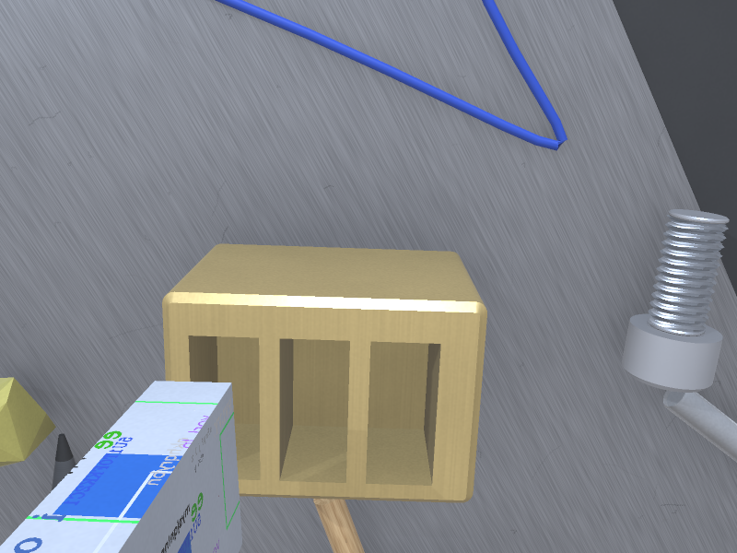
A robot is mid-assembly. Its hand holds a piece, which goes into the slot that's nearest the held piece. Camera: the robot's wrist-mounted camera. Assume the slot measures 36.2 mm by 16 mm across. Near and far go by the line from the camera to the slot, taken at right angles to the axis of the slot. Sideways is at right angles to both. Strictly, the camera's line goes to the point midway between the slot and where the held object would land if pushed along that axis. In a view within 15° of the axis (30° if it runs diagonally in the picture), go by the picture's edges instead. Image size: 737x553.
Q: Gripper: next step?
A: Tilt the piece's tail end 4° right and 2° toward the camera, pivoting on its leading end. Turn it 2° clockwise, as seen from its tail end. Then guide it straight in.
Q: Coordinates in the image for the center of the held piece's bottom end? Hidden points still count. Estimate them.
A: (200,463)
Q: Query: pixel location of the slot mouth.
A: (225,410)
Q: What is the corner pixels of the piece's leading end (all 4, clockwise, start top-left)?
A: (157,381), (230,383), (240,540), (172,537)
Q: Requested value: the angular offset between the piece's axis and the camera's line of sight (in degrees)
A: 35°
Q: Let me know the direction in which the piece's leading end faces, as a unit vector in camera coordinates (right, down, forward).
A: [0.08, -0.26, 0.96]
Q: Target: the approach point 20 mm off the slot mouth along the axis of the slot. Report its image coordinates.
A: (205,453)
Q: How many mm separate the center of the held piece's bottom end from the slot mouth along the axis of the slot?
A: 24.1 mm
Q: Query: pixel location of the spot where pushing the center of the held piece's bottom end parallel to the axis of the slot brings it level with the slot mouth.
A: (225,409)
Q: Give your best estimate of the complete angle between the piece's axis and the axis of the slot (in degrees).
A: 5°
